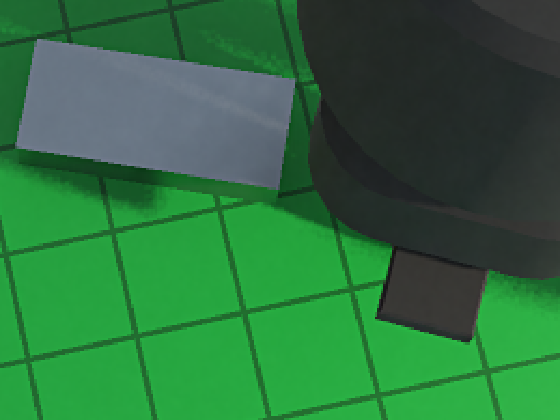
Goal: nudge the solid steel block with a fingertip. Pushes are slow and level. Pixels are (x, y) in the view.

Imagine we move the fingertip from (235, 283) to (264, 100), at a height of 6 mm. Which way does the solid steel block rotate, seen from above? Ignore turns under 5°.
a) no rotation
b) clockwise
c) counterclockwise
c
